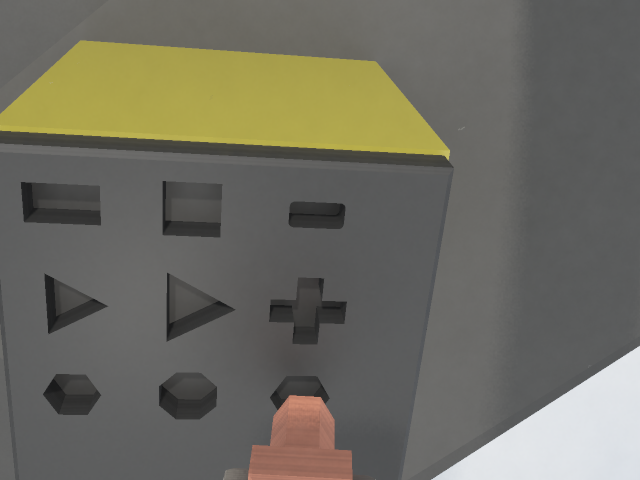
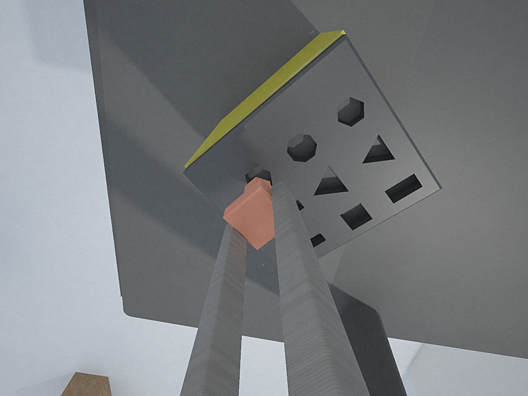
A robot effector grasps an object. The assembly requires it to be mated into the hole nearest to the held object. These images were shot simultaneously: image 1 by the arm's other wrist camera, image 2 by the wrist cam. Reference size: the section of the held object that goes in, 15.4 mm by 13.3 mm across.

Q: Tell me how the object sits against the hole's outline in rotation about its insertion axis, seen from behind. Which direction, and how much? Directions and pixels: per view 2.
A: Counterclockwise, 2 degrees

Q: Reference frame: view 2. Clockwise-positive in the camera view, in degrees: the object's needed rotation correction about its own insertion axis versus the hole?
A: 2°

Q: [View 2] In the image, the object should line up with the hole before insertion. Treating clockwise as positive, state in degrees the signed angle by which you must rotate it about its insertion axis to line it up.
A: +2°

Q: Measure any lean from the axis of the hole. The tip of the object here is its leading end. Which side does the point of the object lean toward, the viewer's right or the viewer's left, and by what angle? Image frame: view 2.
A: The viewer's left, 4°

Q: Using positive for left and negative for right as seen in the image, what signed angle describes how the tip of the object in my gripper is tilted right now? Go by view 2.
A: 4°

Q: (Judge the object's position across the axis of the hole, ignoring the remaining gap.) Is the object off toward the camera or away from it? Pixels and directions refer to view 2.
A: away

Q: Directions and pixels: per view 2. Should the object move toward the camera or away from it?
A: toward

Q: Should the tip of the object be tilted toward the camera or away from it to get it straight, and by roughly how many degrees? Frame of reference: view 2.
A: Toward the camera, 5°

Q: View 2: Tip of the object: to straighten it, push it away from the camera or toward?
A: Toward

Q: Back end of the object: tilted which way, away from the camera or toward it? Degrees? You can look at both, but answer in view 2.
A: Toward the camera, 5°

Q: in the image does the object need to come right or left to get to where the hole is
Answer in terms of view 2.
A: left

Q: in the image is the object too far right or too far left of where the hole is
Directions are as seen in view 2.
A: too far right
